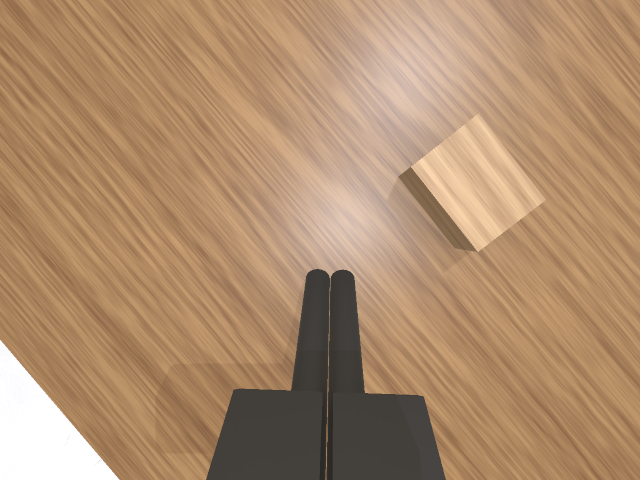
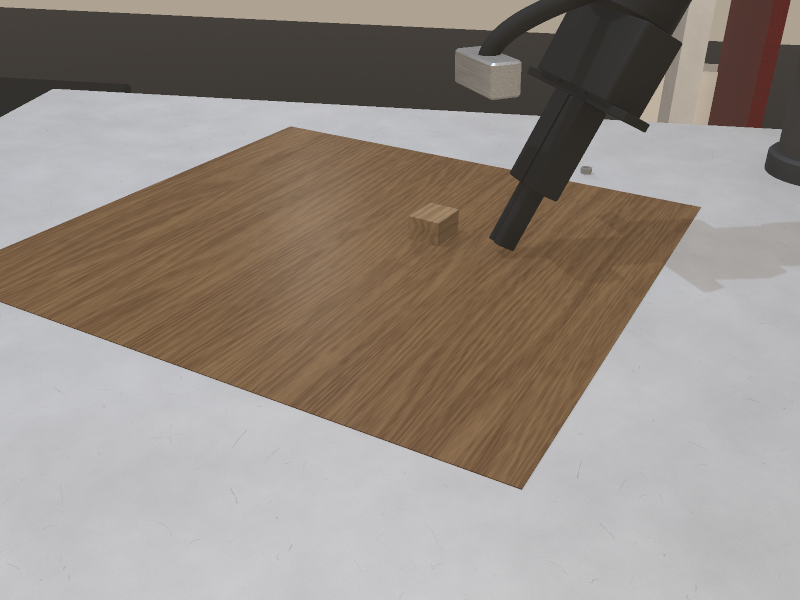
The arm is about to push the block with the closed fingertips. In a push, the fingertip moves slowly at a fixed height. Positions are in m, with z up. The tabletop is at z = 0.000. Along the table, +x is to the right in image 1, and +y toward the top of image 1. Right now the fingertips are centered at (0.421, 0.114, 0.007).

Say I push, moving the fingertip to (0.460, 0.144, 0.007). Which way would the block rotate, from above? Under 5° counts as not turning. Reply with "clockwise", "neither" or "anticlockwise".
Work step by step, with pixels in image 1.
The push goes from (329, 289) to (443, 204).
In image 1, it goes mostly right.
The center of mass is at (465, 187).
The push's line passes through the center of mass.
Pushing right, through the center of mass, slides it with almost no turn.
Answer: neither

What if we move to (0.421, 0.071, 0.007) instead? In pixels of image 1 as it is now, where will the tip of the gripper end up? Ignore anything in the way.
(329, 413)

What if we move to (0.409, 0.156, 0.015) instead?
(292, 164)

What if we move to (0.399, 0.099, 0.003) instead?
(268, 330)

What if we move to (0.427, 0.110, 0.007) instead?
(347, 301)
